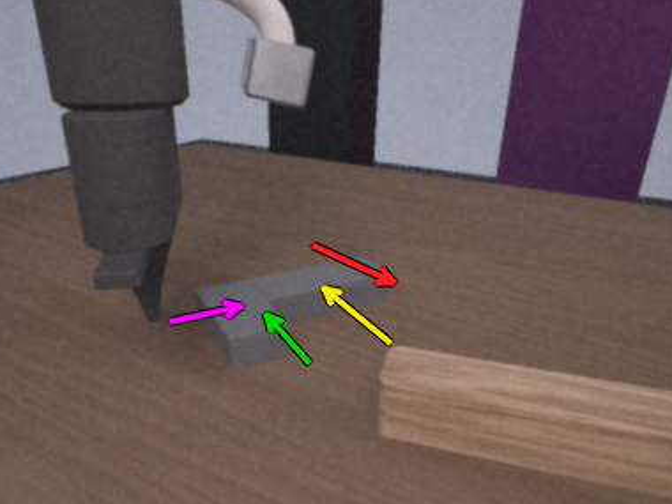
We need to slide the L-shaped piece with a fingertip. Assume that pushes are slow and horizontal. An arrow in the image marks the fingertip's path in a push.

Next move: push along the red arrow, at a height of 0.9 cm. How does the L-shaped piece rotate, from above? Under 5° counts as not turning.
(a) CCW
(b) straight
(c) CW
c
